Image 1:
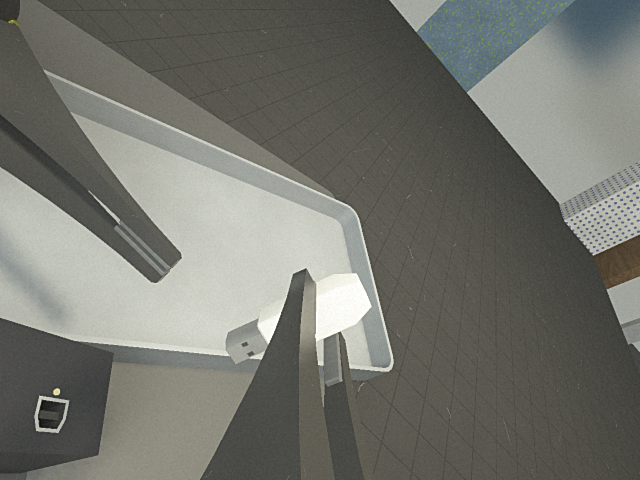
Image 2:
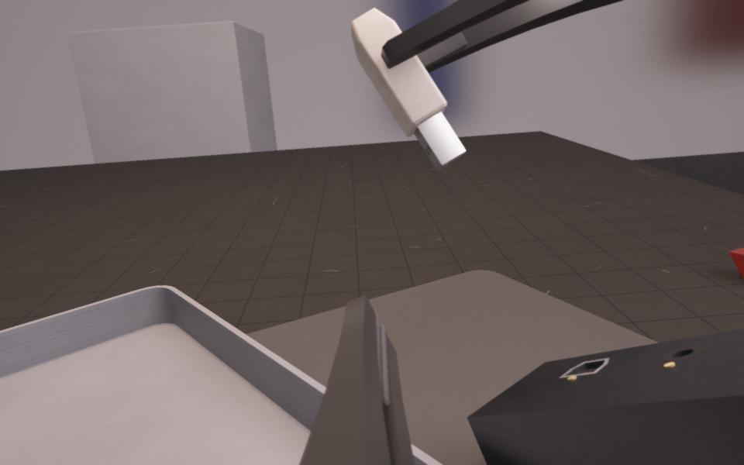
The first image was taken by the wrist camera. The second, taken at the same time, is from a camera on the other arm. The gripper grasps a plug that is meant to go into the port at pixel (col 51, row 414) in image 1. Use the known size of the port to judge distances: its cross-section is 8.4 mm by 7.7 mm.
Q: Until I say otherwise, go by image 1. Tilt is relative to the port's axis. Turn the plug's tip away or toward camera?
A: away

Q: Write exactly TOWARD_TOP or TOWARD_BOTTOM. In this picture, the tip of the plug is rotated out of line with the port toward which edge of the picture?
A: TOWARD_BOTTOM

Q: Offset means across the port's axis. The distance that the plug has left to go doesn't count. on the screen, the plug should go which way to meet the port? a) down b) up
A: a

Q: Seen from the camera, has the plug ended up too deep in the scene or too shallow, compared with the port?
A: Too deep

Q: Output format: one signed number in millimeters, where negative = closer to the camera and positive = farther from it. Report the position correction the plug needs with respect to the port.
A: -8

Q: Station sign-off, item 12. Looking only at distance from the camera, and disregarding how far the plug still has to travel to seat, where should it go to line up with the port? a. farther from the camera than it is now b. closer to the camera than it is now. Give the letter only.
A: b

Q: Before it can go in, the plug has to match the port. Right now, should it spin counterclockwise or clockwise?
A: counterclockwise

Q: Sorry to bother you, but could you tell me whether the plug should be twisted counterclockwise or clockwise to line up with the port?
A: Counterclockwise

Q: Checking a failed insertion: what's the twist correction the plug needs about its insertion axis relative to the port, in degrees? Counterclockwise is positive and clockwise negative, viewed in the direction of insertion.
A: 36°
